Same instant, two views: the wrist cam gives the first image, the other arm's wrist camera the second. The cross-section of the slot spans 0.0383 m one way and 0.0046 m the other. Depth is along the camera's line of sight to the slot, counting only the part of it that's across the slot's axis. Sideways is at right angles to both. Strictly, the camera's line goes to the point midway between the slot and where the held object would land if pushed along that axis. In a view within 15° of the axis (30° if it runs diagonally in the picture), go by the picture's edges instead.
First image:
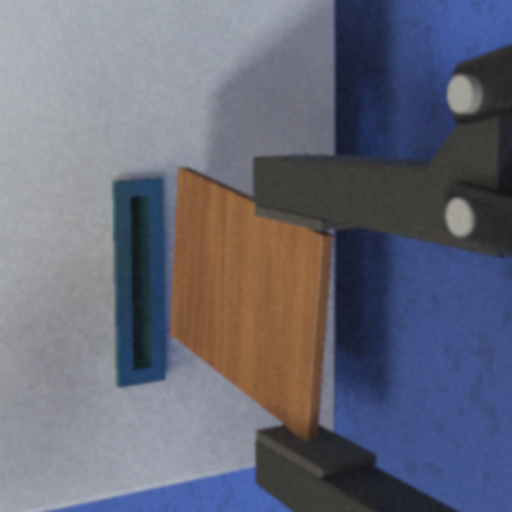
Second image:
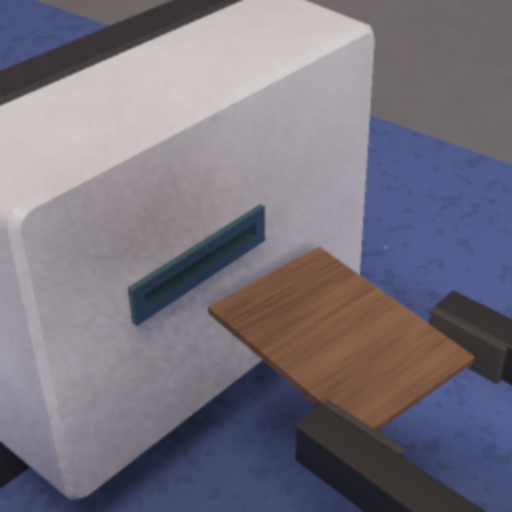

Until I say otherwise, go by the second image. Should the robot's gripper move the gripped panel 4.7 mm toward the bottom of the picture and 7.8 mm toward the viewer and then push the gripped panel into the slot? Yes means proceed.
No. Tilt the gripped panel's tail end 6 degrees toward the top of the picture and 5 degrees away from the viewer, pivoting on its leading end. Then make that move, and push it straight in.
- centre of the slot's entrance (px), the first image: (141, 283)
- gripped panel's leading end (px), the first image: (178, 251)
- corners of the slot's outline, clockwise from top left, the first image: (130, 196), (149, 195), (152, 367), (133, 370)
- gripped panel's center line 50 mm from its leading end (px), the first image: (309, 333)
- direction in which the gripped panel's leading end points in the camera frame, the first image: [-0.48, -0.20, 0.85]
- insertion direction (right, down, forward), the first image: [-0.48, -0.07, 0.88]
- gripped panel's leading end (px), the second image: (265, 278)
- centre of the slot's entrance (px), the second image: (203, 263)
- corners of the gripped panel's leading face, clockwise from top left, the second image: (207, 306), (319, 245), (318, 252), (207, 313)
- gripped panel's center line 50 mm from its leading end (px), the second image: (409, 389)
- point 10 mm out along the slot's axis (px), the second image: (232, 281)
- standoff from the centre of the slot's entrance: 12.9 mm
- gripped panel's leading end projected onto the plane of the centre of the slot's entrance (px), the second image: (228, 256)
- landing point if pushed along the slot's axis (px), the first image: (152, 242)
